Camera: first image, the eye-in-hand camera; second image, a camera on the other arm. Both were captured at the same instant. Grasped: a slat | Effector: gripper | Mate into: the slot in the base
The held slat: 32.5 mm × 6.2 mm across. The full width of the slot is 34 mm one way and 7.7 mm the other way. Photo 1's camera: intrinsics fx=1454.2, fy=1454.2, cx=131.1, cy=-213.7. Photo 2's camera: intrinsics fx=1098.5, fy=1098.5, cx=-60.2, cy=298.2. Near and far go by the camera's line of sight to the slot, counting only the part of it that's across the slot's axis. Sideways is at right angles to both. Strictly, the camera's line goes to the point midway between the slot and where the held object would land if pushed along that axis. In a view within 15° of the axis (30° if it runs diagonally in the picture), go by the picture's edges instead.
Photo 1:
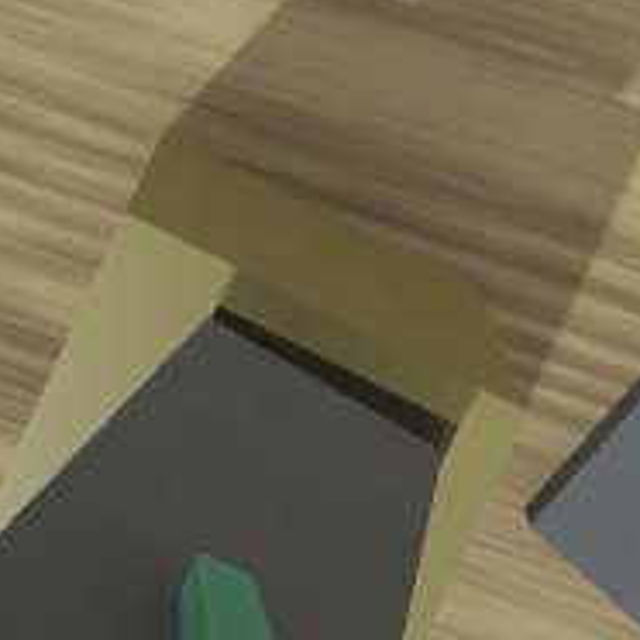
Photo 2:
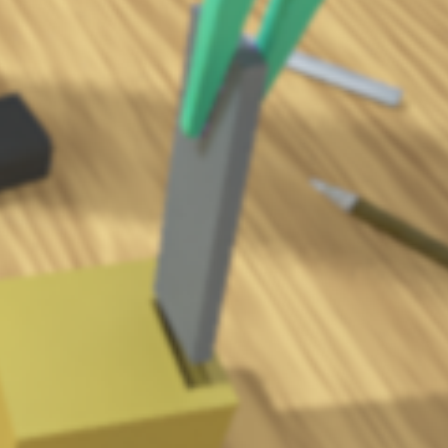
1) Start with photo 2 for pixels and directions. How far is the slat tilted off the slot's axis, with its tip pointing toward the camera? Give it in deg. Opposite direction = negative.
+9
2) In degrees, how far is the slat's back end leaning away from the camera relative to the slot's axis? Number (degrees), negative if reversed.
+9
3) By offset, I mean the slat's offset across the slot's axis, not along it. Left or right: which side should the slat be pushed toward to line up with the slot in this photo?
right
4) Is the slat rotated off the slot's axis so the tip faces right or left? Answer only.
Right
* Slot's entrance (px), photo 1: [324, 391]
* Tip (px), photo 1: [312, 404]
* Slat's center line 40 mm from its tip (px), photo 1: [249, 521]
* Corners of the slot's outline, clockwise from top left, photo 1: [217, 304], [459, 425], [434, 480], [192, 358]
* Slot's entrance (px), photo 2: [180, 341]
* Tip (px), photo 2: [181, 324]
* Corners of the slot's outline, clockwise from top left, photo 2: [150, 299], [174, 295], [212, 385], [187, 389]
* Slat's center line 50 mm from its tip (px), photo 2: [204, 185]
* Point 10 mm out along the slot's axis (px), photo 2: [186, 320]
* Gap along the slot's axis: 5.9 mm
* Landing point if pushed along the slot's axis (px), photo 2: [177, 336]
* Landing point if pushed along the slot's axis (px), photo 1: [312, 387]
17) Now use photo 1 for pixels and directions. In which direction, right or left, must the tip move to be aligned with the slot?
Right
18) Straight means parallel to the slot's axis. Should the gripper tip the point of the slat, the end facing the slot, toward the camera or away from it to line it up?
Toward the camera
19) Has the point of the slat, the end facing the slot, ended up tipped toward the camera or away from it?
Away from it
